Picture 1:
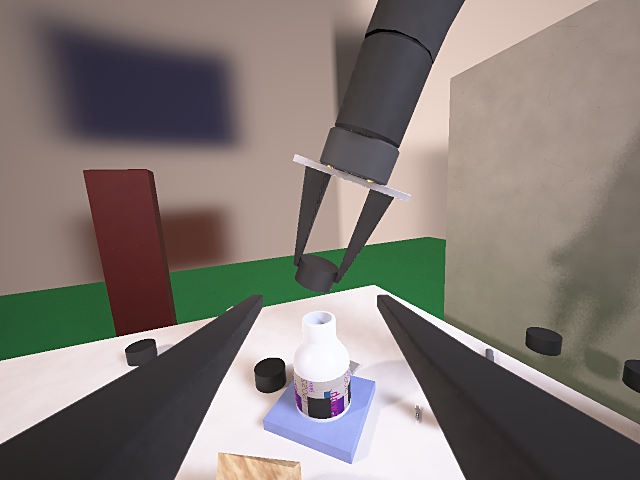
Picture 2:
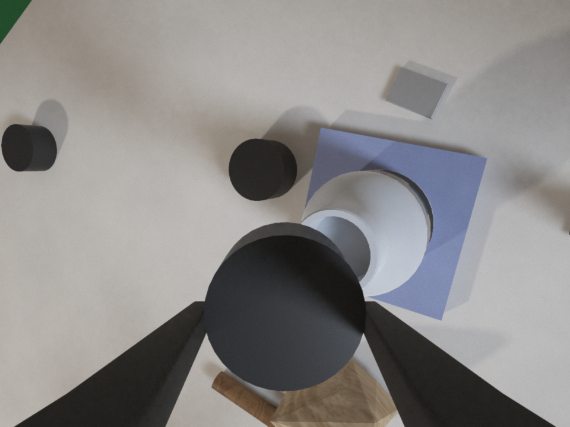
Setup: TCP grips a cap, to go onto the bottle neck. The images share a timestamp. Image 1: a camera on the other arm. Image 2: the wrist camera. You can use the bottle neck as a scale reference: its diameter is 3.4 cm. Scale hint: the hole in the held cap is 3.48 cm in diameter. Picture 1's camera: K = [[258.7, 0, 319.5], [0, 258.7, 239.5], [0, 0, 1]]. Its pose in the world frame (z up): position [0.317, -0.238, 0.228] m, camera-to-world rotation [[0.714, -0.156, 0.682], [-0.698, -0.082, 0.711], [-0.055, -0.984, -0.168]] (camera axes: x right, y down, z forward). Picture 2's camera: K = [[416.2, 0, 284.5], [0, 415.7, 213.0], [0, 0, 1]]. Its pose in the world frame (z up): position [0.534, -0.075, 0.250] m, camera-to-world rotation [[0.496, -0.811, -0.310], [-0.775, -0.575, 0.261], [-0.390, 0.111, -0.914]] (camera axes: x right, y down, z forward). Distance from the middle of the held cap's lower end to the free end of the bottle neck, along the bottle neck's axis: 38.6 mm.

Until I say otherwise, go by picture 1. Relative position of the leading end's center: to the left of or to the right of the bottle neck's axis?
Left

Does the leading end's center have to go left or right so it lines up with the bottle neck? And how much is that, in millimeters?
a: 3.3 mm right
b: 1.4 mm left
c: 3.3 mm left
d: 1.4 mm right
a

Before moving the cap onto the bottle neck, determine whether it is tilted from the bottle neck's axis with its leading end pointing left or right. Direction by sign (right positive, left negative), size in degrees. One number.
-22

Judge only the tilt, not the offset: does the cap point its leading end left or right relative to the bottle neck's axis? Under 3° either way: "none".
Left

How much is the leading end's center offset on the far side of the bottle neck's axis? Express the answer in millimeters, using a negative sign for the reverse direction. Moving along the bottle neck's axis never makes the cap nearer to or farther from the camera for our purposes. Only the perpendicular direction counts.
-1.6

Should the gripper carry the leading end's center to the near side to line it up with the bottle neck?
No

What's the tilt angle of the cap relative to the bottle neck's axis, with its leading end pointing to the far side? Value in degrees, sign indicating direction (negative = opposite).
6

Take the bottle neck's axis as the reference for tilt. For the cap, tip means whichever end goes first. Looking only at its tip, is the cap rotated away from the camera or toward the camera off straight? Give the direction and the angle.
Away from the camera, 6°
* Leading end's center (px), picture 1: [313, 282]
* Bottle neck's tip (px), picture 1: [318, 317]
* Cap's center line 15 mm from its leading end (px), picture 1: [318, 268]
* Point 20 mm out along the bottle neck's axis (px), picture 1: [317, 299]
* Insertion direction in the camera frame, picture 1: [0.06, 0.98, 0.17]
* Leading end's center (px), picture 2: [284, 287]
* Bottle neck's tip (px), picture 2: [332, 253]
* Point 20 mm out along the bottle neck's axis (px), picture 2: [315, 266]
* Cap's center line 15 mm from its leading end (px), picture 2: [284, 305]
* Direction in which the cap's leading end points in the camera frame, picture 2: [0.00, -0.12, 0.99]
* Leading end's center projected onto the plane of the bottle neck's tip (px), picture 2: [325, 259]
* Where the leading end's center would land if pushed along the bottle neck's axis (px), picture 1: [315, 318]

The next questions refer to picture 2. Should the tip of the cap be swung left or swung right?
It should be swung right.

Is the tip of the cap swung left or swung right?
It's swung left.
